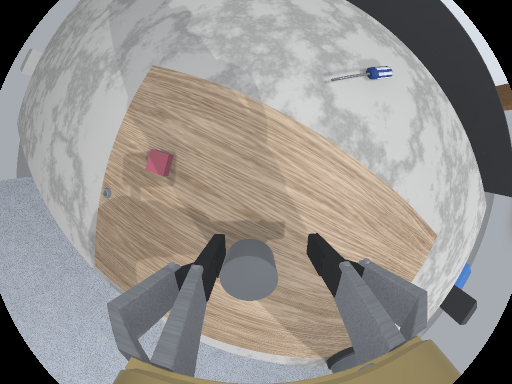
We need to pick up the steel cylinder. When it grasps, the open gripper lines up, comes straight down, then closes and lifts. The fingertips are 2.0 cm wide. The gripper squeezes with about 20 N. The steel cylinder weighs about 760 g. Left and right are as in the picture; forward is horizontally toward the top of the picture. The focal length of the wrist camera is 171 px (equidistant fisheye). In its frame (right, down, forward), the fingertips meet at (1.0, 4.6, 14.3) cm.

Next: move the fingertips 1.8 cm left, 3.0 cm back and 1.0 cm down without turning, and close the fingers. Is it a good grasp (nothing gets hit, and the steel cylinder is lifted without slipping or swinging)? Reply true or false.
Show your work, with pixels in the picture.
Open fingertips: (211, 266) and (283, 267)
Their height above the table: 3.0 cm
Way in: clear.
The fingers overlap it by 1.0 cm from their tips.
Width at the pads: 5.6 cm
Once gripped, the pads press on it head-on.
Weight: about 760 g
Center of mass: (249, 269), 0.9 cm horizontally from the middle of where it's gripped
The pads can hold that.
Answer: true

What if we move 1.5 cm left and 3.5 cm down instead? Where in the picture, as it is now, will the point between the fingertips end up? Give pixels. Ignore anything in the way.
(250, 230)

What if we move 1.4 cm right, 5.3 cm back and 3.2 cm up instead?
(283, 313)

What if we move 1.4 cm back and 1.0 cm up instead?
(267, 264)

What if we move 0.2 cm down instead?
(266, 244)
